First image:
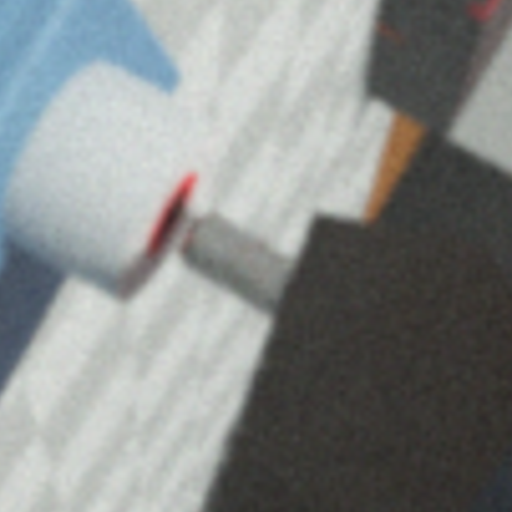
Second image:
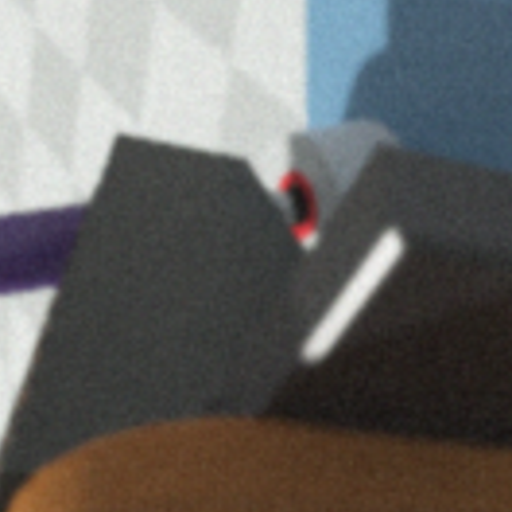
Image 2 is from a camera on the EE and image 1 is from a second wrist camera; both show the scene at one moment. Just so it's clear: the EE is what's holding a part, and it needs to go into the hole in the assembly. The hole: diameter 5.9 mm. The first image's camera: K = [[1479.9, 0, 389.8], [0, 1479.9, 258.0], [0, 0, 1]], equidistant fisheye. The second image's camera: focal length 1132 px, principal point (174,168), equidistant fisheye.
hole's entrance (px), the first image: (171,214)
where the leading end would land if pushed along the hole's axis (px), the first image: (167,220)
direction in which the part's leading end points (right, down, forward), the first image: [-0.86, -0.51, 0.04]
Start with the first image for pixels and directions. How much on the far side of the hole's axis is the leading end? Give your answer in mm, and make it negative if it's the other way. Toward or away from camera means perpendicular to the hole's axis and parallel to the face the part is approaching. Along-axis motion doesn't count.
-0.1
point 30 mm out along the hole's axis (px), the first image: (468,380)
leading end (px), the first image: (189,233)
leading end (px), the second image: (284,209)
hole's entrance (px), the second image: (296,204)
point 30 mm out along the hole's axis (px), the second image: (78,247)
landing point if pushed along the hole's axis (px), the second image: (299,206)
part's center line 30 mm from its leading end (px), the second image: (64,245)
